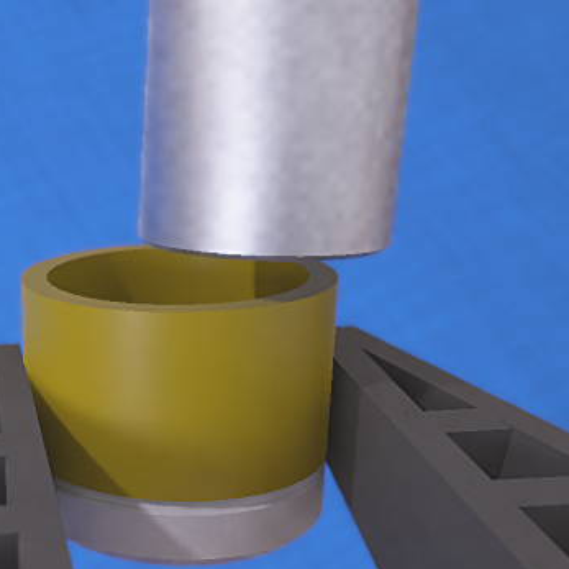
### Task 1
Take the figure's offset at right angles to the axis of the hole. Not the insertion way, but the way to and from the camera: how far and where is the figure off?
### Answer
4.1 mm too close to the camera
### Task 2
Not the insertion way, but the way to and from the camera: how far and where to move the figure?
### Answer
4.1 mm farther from the camera
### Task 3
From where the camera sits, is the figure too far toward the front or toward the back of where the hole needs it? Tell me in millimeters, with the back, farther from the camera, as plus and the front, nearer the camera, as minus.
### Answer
-4.1 mm
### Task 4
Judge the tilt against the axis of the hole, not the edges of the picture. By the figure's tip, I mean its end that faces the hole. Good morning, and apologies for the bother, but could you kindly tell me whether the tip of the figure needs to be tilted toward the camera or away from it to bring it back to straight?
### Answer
Away
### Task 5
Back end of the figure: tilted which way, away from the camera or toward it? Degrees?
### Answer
Away from the camera, 3°
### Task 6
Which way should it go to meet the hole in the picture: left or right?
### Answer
Left
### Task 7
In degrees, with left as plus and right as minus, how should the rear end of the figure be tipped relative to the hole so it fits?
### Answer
+2°
